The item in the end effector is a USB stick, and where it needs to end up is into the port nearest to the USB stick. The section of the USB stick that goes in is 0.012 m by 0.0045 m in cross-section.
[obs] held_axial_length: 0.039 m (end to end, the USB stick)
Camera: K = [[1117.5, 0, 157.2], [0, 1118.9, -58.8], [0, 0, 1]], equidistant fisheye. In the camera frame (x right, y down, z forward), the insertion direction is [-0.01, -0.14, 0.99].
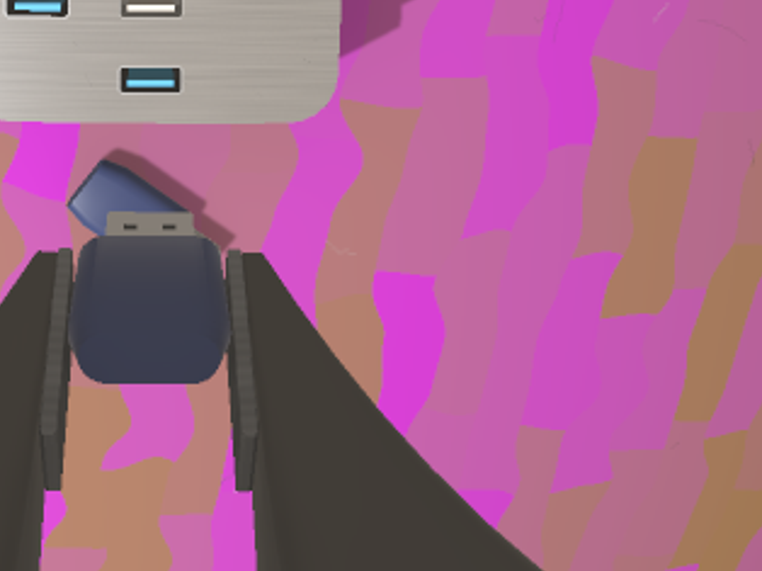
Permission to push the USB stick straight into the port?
Yes. It's lined up and straight, so slide it straight in.
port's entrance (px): (150, 80)
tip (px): (149, 225)
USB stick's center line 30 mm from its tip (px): (149, 323)
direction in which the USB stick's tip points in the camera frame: [0.00, -0.14, 0.99]
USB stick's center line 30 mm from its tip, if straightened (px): (149, 323)
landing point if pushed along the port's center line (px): (150, 81)
